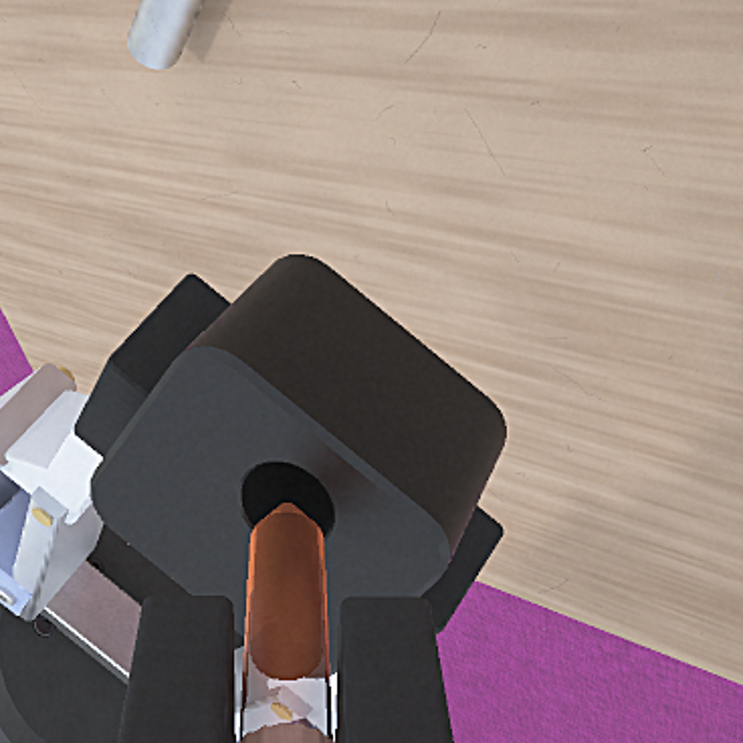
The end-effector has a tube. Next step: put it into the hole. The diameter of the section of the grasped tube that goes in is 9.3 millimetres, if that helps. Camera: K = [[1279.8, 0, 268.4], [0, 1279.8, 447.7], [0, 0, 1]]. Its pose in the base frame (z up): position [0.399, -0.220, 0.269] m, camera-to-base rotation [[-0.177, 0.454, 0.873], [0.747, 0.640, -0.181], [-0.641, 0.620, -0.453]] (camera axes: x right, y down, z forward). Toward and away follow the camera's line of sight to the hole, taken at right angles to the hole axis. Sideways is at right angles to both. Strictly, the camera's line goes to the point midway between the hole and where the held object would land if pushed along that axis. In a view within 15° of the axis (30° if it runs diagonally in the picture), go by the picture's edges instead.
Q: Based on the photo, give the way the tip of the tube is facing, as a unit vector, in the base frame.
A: [0.56, -0.44, -0.70]
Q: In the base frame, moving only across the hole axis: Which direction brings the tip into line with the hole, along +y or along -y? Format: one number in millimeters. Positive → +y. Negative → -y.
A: -0.4
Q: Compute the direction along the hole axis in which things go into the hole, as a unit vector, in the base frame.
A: [0.42, -0.17, -0.89]
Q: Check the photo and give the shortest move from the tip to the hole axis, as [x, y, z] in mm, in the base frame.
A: [0.1, -0.4, 0.1]
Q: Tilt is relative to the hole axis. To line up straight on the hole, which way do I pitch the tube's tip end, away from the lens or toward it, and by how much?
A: Toward the lens, 13°
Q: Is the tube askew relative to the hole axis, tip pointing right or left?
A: Left
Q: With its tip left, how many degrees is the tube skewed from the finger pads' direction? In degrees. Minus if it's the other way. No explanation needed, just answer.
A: 0
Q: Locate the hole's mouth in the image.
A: (285, 506)
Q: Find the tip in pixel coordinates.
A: (287, 510)
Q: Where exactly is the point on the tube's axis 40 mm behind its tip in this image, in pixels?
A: (286, 705)
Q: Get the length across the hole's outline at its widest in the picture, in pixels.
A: 99 px
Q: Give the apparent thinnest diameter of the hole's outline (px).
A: 77 px
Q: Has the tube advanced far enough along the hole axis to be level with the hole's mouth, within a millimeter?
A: Yes
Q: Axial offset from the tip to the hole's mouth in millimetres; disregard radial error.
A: 0.6 mm
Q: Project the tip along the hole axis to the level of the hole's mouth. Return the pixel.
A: (288, 507)
